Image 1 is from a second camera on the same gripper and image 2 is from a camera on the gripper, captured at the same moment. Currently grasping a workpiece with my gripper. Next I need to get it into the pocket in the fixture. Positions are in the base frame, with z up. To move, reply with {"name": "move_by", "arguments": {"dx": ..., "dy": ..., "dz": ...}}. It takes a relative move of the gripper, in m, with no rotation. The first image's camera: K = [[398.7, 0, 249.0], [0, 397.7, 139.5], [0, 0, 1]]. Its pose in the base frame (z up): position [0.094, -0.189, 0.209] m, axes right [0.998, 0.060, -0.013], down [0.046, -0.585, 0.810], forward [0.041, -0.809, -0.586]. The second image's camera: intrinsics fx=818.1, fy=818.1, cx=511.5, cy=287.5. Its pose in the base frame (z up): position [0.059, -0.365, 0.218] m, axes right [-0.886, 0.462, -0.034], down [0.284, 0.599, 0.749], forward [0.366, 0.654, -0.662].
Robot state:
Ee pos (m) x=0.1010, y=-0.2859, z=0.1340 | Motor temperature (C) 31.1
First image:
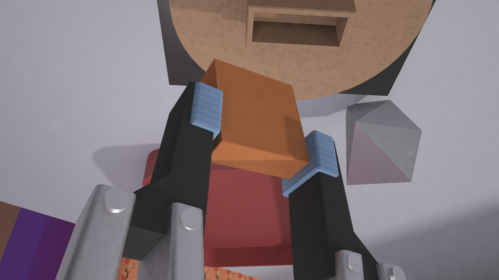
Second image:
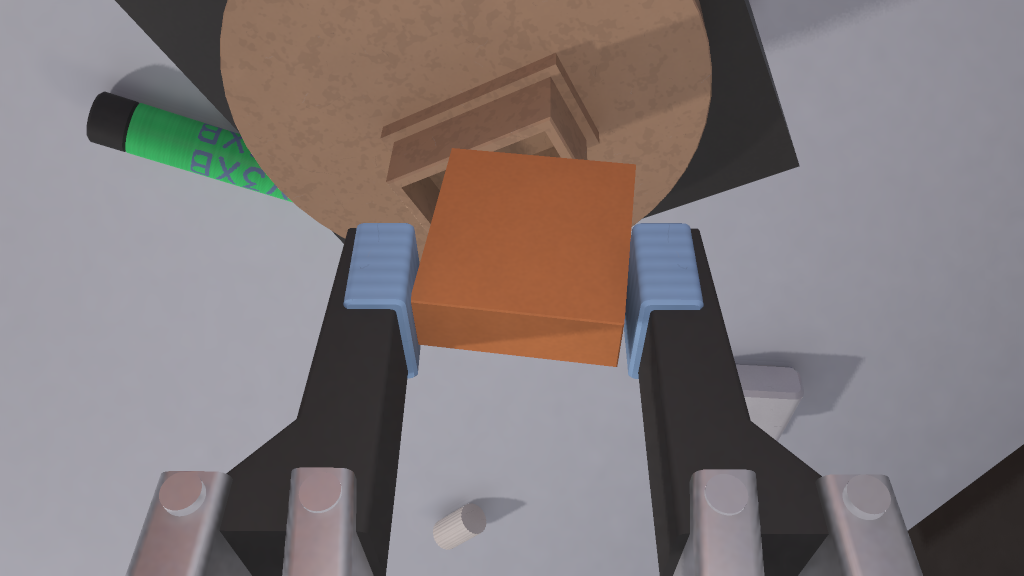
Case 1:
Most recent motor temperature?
31.1 C
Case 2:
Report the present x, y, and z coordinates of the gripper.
x=0.1010, y=-0.2859, z=0.1340
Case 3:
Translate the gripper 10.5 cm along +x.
{"name": "move_by", "arguments": {"dx": 0.1050, "dy": 0.0000, "dz": 0.0000}}
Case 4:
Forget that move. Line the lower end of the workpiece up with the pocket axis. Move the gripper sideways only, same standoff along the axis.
{"name": "move_by", "arguments": {"dx": 0.0167, "dy": 0.0093, "dz": 0.0000}}
